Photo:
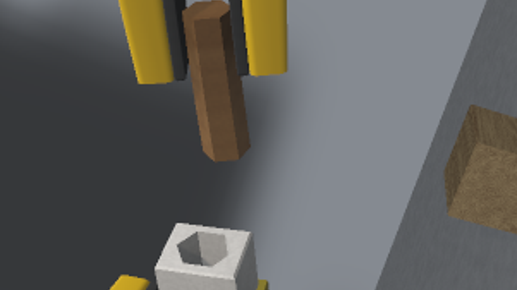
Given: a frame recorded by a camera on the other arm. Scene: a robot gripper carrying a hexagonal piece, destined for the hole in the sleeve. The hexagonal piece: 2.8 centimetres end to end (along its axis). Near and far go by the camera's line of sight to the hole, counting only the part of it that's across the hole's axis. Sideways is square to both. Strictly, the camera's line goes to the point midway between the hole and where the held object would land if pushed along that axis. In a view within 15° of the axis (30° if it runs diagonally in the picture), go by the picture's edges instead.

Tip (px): (226, 149)
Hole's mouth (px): (204, 248)
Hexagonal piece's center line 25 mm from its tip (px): (209, 25)
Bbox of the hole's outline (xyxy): [177, 231, 231, 266]
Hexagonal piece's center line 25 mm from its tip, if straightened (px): (217, 26)
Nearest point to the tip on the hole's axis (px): (198, 205)
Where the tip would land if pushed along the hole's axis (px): (231, 190)

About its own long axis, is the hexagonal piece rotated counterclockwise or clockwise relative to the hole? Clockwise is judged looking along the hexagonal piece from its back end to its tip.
Counterclockwise

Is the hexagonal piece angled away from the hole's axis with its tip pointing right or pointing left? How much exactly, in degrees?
Right, 3.0°

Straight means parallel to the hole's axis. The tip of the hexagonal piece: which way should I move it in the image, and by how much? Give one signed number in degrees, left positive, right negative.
3.0°

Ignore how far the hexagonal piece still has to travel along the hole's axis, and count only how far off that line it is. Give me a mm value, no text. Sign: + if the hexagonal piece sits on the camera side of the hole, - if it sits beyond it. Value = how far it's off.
-16.6
